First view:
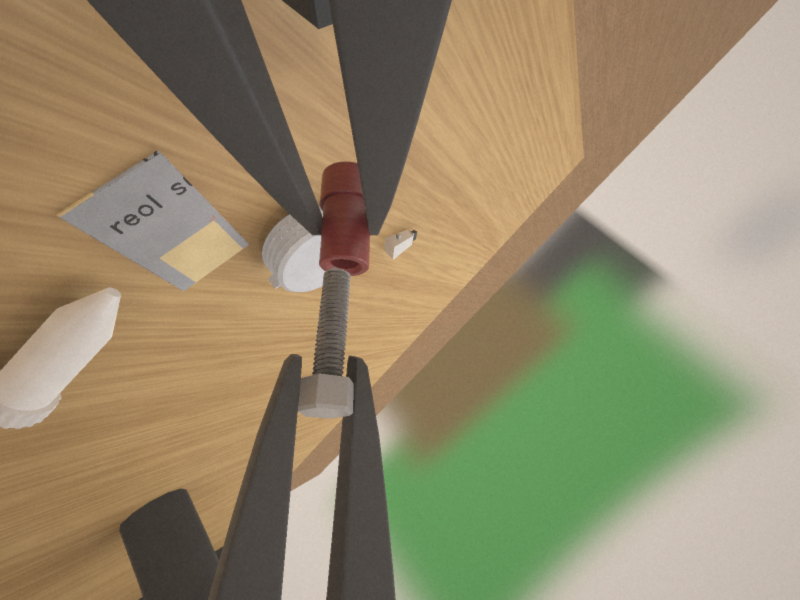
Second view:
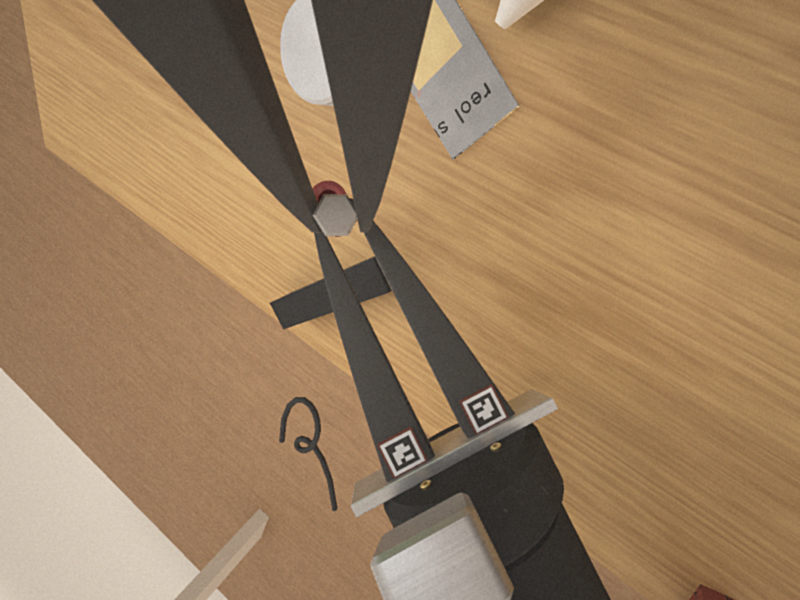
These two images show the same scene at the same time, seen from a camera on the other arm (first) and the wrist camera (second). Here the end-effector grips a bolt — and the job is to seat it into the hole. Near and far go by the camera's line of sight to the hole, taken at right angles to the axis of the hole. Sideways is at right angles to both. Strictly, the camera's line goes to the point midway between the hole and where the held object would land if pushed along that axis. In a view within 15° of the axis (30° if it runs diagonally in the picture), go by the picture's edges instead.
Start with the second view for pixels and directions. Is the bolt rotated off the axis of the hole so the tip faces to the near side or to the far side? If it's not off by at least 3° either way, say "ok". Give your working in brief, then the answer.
If it were straight, the bolt would be seen about 14° from end-on
It's seen about 4° from end-on
Its back end leans 14 - 4 = 10° to the near side, so its tip points to the far side
So: Far side
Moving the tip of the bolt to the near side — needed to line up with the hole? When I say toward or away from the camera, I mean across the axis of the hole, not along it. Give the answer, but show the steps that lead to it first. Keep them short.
The second view: tip at (339, 224), hole at (328, 198)
The first view: tip at (337, 275), hole at (344, 267)
Let g be the gap along the axis, d the offset away from the second view's camera, and s the offset to the right in the second view
s ≈ 0.3 mm
In the second view it looks -10.9 mm out along the axis: 0.31 g + 0.95 d = -10.9
In the first view it looks 2.5 mm out along the axis: 0.91 g + 0.4 d + 0.05 s = 2.5
Solving: g = 9.1 mm, d = -14.4 mm
So: No
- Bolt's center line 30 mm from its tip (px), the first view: (327, 375)
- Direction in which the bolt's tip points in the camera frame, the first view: [0.00, -0.88, 0.48]
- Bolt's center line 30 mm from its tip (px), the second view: (337, 217)
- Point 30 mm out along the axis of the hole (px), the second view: (317, 173)
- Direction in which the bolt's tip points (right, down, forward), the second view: [-0.13, -0.13, 0.98]
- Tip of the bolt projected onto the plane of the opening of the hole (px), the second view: (341, 228)
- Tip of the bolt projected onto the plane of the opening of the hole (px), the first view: (339, 247)
